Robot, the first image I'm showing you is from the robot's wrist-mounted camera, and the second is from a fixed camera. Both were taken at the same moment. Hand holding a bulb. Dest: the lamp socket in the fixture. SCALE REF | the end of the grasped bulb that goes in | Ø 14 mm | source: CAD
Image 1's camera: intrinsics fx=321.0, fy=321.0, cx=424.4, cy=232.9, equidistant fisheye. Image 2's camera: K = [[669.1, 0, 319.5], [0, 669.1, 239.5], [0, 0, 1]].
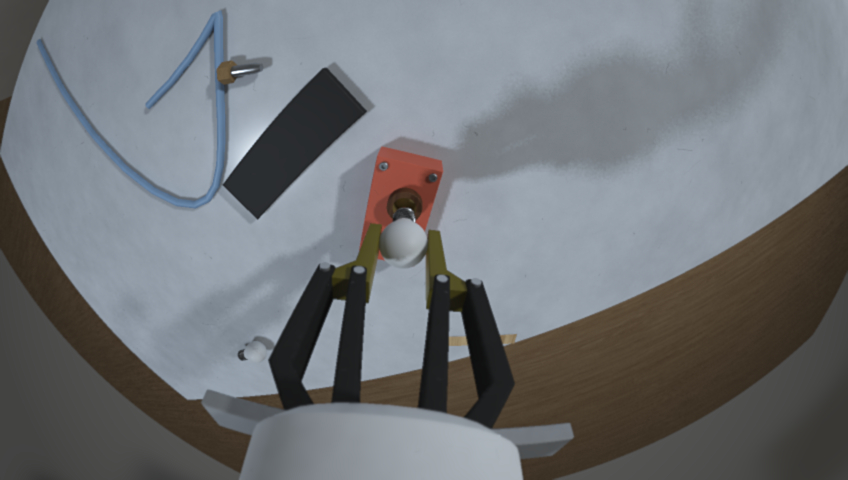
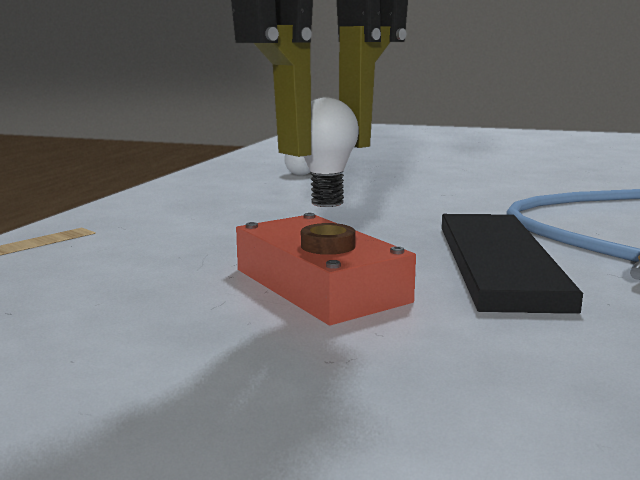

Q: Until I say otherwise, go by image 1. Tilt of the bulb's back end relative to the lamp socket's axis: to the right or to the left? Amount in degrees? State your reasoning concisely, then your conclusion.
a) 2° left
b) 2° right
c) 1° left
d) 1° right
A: Leading end at (404, 217)
30 mm back along its center line: (403, 244)
If it were straight, that would be at (401, 244)
The difference has a component of 2.0 px to the right
At about 1.87 px/mm, that's 2.0 / 1.87 = 1.1 mm
Its back end leans asin(1.1 / 30) = 2° that way, so its leading end points to the left
Answer: b
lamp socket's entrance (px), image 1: (404, 208)
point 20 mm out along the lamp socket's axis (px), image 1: (402, 224)
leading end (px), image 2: (327, 203)
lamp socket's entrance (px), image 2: (328, 230)
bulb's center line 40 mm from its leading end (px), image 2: (325, 105)
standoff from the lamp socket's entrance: 11.9 mm
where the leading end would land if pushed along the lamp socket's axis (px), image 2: (327, 230)
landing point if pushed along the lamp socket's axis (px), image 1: (405, 208)
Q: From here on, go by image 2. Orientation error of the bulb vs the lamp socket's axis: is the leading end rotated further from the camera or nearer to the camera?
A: further
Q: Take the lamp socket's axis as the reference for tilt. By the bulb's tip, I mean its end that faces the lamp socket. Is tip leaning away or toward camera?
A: away
